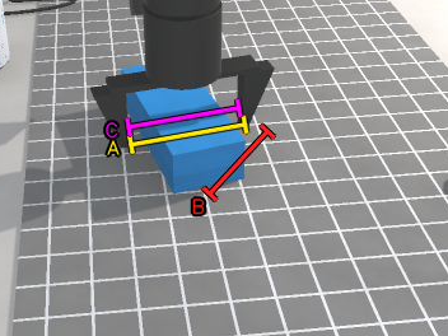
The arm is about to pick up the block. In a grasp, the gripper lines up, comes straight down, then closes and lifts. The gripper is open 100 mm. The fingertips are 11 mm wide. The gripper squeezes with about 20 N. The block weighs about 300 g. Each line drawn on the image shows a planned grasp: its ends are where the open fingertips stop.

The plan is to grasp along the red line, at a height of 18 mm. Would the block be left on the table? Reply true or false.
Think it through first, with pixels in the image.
Open fingertips: (209, 193) and (267, 131)
Way in: clear.
The fingers overlap it by 19 mm from their tips.
They meet a corner or a slope.
That's too steep for friction to hold.
Answer: true
